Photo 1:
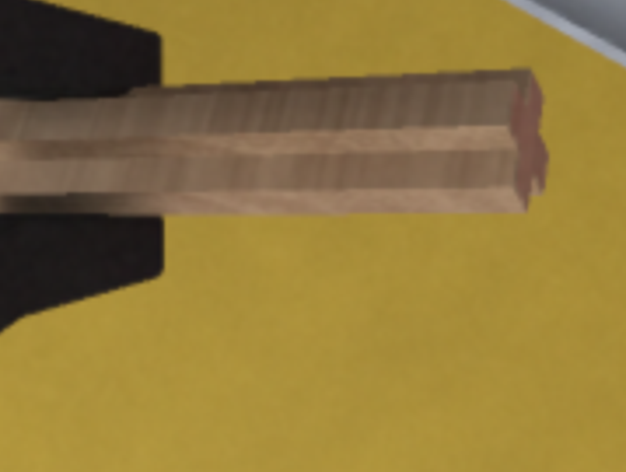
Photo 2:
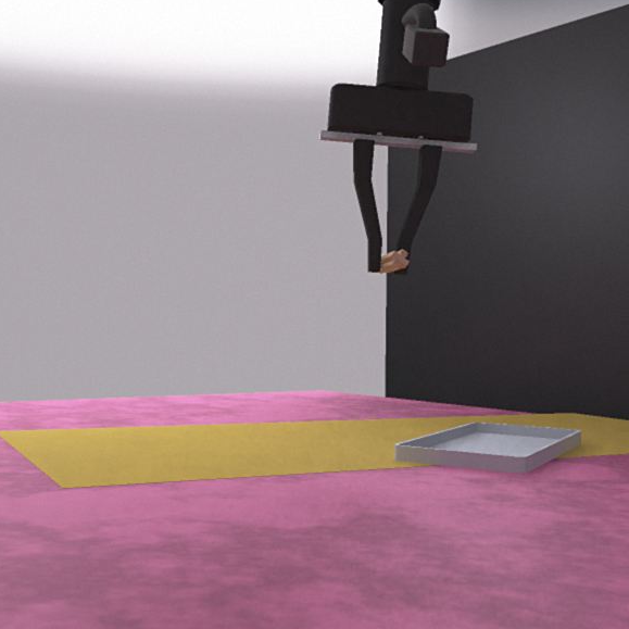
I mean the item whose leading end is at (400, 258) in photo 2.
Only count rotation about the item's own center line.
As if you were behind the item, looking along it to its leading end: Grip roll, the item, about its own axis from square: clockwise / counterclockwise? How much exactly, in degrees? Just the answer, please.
Counterclockwise, 31.0°

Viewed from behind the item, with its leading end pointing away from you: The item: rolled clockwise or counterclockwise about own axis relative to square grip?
Counterclockwise
